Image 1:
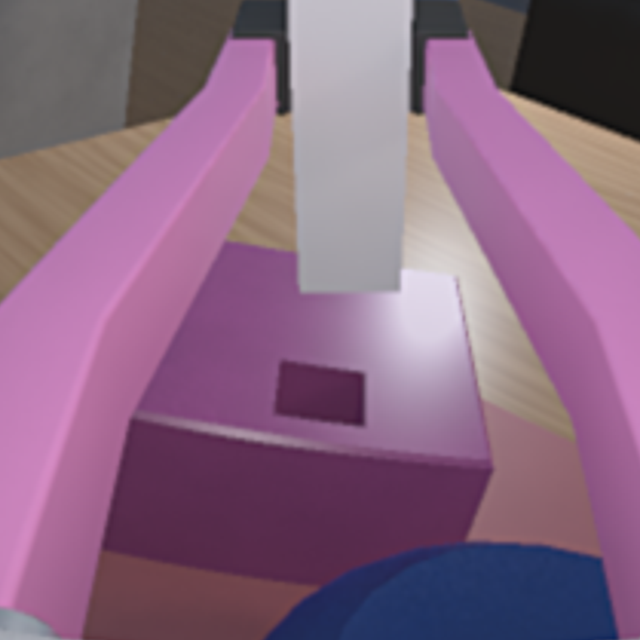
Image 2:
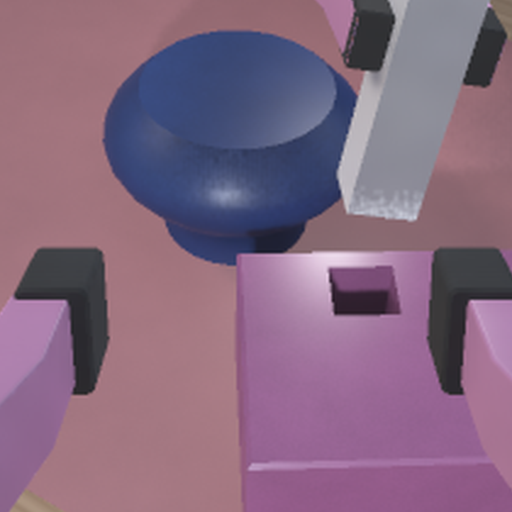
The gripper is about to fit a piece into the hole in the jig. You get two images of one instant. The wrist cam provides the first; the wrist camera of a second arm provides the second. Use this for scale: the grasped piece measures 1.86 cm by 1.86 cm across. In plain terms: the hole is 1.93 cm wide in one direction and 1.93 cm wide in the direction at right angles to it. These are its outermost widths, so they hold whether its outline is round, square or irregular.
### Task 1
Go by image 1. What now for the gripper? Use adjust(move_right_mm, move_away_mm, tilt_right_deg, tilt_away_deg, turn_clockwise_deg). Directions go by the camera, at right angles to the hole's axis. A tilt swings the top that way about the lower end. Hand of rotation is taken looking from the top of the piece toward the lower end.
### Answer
adjust(-0.1, 1.5, 9, 10, 1)

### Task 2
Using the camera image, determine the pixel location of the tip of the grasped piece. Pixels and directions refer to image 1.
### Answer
(350, 261)

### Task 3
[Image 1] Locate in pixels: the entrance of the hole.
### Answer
(321, 392)

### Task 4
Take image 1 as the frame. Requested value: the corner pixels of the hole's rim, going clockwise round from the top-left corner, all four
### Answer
(280, 359), (365, 372), (366, 428), (273, 414)

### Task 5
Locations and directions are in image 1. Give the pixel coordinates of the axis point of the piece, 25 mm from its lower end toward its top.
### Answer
(350, 151)

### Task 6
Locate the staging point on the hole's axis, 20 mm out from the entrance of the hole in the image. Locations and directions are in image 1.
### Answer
(337, 318)

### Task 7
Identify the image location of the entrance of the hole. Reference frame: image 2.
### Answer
(363, 290)

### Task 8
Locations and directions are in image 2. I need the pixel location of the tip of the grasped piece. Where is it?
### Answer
(375, 197)

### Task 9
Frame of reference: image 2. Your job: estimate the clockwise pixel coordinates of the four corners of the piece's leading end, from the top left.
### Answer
(337, 174), (402, 182), (415, 221), (346, 213)

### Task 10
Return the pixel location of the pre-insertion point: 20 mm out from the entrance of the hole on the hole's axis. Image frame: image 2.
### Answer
(370, 240)

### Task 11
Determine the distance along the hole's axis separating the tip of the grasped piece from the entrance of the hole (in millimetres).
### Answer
34.7 mm

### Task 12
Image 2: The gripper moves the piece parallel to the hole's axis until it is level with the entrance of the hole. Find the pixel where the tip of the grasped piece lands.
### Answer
(363, 286)

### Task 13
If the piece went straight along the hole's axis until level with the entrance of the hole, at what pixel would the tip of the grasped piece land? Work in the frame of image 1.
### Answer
(321, 397)
